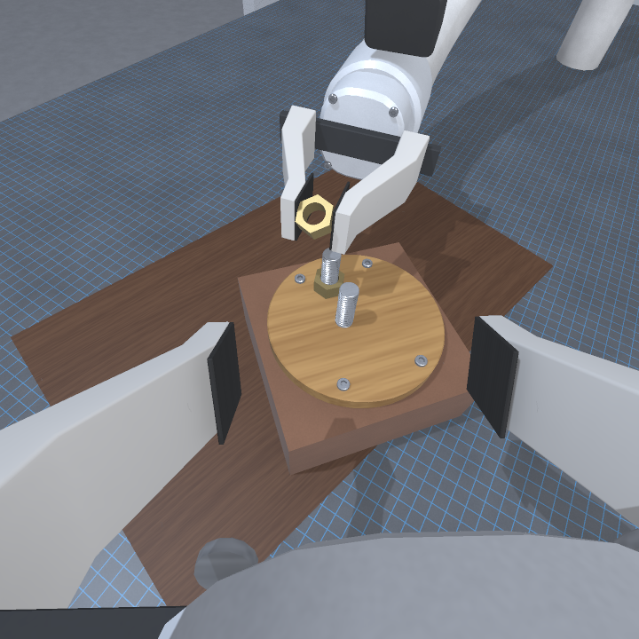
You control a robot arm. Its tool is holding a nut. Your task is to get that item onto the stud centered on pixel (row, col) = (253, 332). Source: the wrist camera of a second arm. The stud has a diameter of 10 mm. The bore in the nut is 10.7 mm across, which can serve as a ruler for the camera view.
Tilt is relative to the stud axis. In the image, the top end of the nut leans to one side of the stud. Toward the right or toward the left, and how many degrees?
Toward the left, 12°
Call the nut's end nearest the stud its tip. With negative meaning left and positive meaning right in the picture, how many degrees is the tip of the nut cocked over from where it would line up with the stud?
12°
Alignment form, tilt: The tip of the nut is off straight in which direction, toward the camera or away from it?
The tip is off straight by 27° away from the camera.
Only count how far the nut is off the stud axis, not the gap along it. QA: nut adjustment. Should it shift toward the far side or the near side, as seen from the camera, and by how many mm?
Far side, 2.7 mm
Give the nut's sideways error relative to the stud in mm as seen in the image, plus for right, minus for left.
-8.4 mm
